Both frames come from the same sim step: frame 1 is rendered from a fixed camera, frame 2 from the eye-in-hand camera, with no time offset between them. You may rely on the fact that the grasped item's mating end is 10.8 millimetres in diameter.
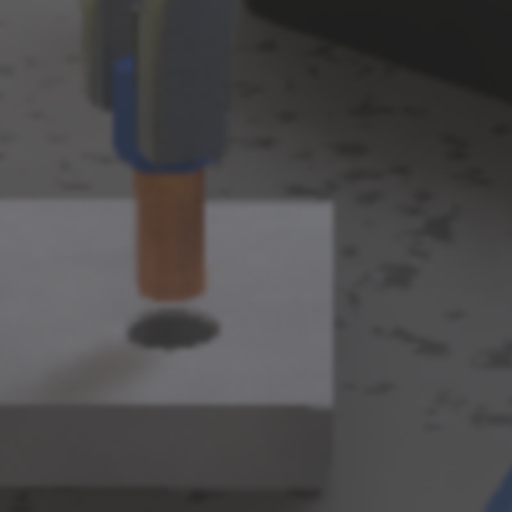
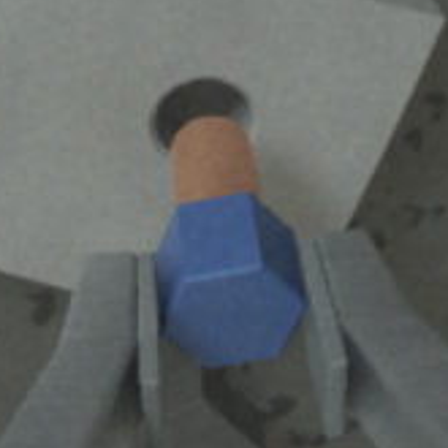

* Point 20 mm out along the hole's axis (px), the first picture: (168, 210)

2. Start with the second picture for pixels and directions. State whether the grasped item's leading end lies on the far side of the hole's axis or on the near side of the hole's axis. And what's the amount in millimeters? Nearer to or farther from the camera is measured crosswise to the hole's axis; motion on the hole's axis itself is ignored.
0 mm
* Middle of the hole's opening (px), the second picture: (204, 124)
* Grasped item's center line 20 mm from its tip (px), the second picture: (222, 232)
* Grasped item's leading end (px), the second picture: (211, 148)

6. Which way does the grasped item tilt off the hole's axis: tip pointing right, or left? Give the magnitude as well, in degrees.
0°

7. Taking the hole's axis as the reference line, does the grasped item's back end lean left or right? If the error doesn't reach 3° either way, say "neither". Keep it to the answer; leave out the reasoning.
neither
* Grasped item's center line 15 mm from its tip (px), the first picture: (169, 199)
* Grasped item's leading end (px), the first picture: (171, 288)

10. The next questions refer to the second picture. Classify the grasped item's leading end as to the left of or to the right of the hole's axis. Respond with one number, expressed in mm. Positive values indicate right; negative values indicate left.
0
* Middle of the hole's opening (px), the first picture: (170, 328)
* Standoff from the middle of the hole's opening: 7 mm

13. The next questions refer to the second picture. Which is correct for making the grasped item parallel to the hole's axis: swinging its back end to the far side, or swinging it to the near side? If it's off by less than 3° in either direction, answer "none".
none

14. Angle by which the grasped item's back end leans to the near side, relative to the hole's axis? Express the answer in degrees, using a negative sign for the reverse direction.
0
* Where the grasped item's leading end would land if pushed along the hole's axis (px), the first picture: (172, 329)
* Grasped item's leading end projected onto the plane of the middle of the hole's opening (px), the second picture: (207, 123)
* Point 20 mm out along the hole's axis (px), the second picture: (215, 202)
